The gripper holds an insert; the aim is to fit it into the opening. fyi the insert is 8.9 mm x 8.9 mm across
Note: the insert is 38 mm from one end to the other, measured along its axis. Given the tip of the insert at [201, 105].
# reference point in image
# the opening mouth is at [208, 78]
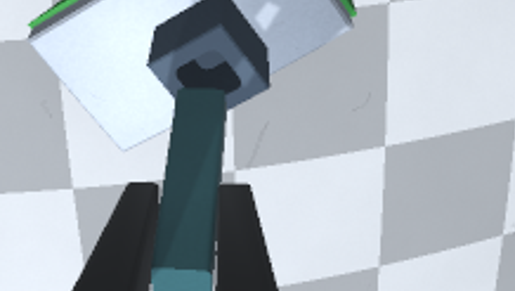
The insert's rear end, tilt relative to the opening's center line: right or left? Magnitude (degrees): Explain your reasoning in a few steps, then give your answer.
Leading end at [201, 105]
30 mm back along its center line: [186, 239]
If it were straight, that would be at [192, 215]
The difference has a component of 4.1 px left
At about 6.59 px/mm, that's 4.1 / 6.59 = 0.6 mm
Its rear end leans asin(0.6 / 30) = 1° that way, so its leading end points right
Answer: left, 1°

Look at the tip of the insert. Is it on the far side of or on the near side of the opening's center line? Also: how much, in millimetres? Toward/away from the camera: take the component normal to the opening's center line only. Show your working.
Leading end at [201, 105], opening at [208, 78]
Gap along the axis ≈ 9.0 mm
Pushed straight in, it lands at [204, 79]
Its miss has a component of 1.9 px to the far side
Scale that way ≈ 4.36 px/mm
Offset = 1.9 / 4.36 = 0.4 mm
Answer: far side, 0.4 mm

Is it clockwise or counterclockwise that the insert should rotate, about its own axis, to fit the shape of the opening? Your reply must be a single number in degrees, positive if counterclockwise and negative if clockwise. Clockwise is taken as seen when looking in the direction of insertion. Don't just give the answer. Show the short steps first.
Across its leading end, its midline runs from [177, 104] to [226, 106]
Matched to the opening, that would run from [182, 114] to [222, 97]
So it's rolled about 34° clockwise
Answer: 34

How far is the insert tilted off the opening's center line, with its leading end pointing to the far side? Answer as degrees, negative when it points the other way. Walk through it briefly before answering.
Leading end at [201, 105]
30 mm back along its center line: [186, 239]
If it were straight, that would be at [192, 215]
The difference has a component of 27.8 px to the far side
At about 4.64 px/mm, that's 27.8 / 4.64 = 6.0 mm
Its rear end leans asin(6.0 / 30) = 12° that way, so its leading end points to the near side
Answer: -12

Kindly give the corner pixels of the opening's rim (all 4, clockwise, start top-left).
[171, 71], [215, 46], [245, 84], [201, 108]

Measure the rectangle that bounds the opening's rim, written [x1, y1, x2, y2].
[171, 46, 245, 108]

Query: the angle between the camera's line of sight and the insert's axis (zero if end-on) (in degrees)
46°
